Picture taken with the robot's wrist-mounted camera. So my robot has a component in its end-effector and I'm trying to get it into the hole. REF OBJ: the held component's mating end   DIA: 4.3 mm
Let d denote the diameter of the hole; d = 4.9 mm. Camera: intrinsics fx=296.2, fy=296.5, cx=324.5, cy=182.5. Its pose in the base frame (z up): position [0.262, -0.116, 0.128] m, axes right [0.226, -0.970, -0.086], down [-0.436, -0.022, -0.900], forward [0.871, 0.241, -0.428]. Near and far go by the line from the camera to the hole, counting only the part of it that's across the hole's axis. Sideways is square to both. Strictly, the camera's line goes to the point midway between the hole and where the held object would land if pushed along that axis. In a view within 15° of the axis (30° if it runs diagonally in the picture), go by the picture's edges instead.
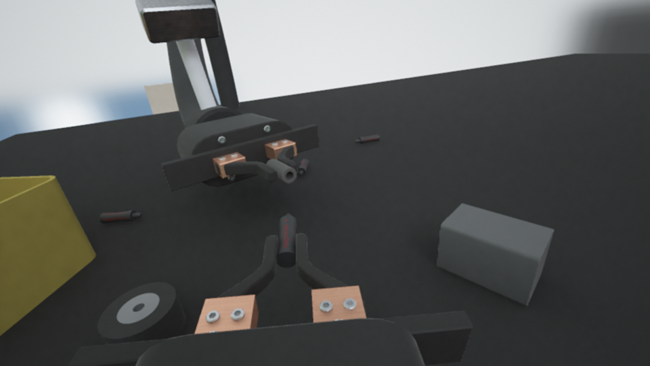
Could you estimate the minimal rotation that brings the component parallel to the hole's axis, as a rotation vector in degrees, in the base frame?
[-4, 5, 29]
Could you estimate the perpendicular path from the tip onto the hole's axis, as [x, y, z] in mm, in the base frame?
[8.2, -6.8, 15.9]
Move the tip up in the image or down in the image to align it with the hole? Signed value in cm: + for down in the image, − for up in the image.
-1.8
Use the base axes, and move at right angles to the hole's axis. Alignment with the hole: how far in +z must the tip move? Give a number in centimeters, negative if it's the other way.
+1.6
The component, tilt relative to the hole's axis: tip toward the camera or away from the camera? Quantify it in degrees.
16° away
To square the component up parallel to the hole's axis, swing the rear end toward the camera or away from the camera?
Away
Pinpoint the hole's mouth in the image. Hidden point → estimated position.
(289, 175)
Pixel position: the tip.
(288, 215)
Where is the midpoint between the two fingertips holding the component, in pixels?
(287, 238)
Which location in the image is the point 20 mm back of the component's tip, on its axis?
(287, 239)
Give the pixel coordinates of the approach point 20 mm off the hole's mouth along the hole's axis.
(307, 185)
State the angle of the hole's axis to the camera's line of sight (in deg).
32
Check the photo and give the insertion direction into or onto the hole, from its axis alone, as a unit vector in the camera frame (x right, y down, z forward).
[-0.56, -0.28, 0.78]
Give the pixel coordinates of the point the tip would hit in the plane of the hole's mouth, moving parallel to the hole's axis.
(277, 207)
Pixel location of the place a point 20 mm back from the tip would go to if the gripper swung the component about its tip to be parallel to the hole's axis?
(307, 230)
